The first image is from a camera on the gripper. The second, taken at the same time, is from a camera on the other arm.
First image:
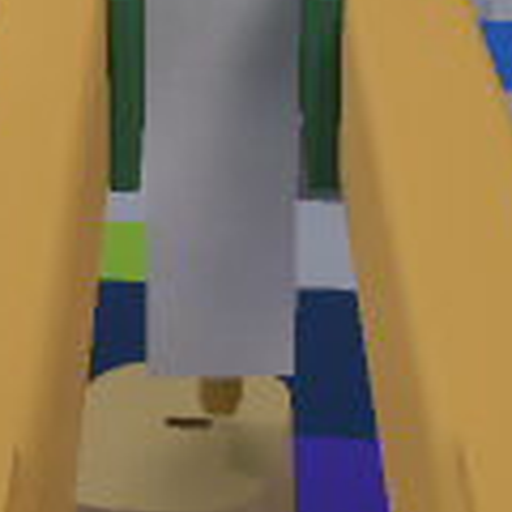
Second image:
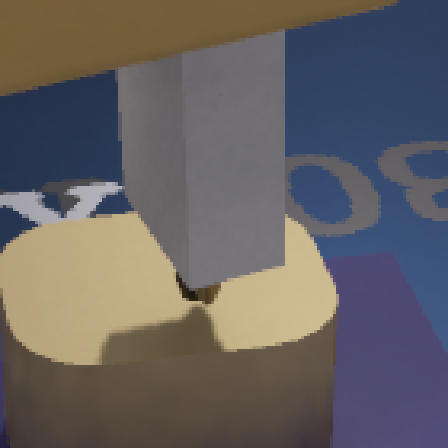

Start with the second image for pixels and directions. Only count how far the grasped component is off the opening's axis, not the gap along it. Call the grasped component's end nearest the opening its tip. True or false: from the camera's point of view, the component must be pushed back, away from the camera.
True
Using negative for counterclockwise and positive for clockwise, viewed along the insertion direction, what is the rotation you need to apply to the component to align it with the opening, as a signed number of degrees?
+11°
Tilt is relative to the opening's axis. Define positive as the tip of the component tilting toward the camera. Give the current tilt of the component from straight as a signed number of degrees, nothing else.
-3
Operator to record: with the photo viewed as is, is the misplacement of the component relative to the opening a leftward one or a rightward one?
Rightward
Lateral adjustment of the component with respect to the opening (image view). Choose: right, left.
Left
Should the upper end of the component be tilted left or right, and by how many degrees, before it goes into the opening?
Right, 2 degrees
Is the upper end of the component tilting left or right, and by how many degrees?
Left, 2 degrees
